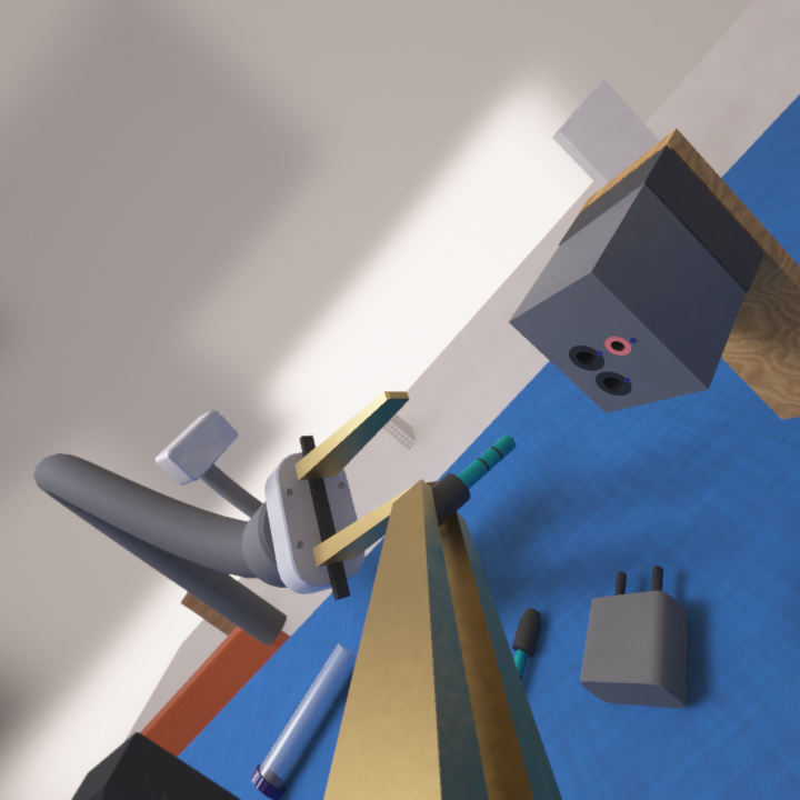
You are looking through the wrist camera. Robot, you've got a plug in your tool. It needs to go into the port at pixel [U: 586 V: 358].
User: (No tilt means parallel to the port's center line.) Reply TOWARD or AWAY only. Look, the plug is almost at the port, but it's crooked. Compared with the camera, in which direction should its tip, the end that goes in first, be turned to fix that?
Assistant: TOWARD
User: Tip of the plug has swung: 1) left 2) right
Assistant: 2
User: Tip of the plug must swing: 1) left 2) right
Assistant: 1
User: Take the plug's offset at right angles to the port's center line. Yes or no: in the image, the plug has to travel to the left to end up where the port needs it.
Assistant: No
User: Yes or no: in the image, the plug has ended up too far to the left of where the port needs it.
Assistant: Yes
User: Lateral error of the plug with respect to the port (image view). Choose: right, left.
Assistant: Left
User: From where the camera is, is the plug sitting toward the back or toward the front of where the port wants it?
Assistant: back
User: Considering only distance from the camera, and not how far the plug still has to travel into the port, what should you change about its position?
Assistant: Move it closer to the camera
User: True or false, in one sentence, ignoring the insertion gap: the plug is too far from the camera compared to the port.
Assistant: True, it is too far from the camera.
